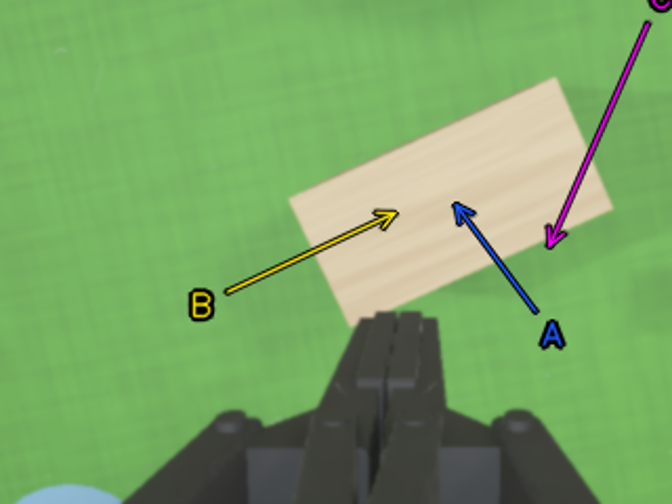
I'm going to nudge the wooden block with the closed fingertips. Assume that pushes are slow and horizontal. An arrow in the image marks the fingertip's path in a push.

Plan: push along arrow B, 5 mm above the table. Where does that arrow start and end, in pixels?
From (227, 292) to (394, 213)

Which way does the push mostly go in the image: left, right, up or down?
right

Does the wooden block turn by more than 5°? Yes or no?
No
